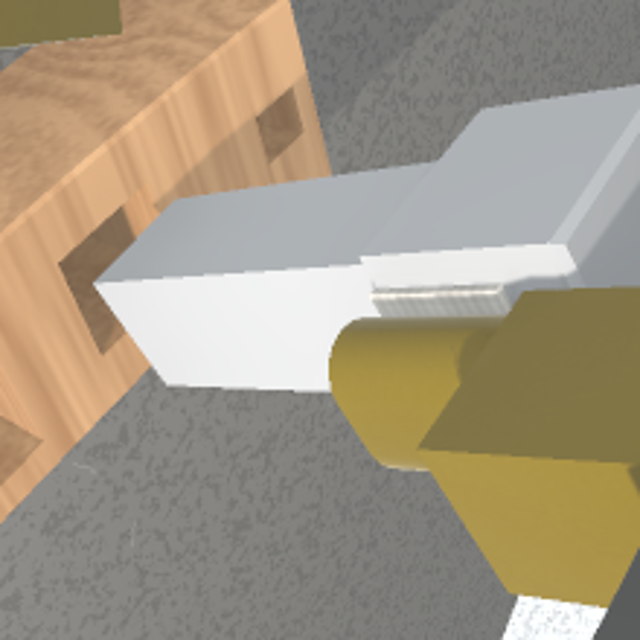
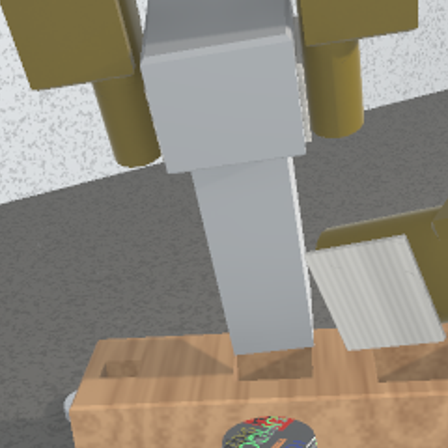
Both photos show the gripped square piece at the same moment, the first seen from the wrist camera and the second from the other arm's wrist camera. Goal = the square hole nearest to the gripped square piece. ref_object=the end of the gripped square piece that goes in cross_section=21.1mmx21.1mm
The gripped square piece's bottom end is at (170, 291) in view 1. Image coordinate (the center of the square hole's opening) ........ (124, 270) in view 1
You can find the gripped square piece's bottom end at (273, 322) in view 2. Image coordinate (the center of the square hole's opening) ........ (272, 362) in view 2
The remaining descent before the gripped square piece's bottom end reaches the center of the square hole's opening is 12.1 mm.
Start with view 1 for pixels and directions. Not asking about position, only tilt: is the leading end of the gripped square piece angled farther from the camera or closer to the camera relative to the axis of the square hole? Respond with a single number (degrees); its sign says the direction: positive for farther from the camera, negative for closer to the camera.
16

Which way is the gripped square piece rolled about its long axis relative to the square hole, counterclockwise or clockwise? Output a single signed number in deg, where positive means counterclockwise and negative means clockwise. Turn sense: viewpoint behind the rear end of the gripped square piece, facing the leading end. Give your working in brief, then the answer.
Across its leading end, its midline runs from (135, 240) to (204, 340)
Matched to the square hole, that would run from (135, 240) to (204, 340)
So it's rolled about 0°
Final answer: 0

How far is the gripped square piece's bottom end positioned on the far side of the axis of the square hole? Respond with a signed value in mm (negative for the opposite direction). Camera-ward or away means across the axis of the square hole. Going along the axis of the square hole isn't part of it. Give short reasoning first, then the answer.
View 1: leading end at (170, 291), square hole at (124, 270)
View 2: leading end at (273, 322), square hole at (272, 362)
Let g be the gap along the axis, d the offset away from view 1's camera, and s the offset downward in view 1
s ≈ 0.3 mm
In view 1 it looks 8.2 mm out along the axis: 0.73 g + 0.68 d = 8.2
In view 2 it looks 0.8 mm across the axis (right is positive): -0.51 d + 0.86 s = 0.8
Solving: g = 12.2 mm, d = -1.1 mm
Final answer: -1.1

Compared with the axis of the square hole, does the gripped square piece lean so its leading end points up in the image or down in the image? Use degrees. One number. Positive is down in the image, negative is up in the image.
15
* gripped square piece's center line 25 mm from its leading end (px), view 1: (274, 285)
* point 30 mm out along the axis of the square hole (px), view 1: (257, 326)
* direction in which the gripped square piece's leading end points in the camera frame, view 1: [-0.75, 0.02, 0.66]
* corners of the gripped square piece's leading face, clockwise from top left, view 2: (235, 300), (310, 290), (314, 346), (234, 355)
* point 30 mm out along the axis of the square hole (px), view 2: (266, 258)
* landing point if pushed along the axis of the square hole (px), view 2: (275, 363)
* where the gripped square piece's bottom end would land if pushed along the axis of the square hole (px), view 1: (119, 270)
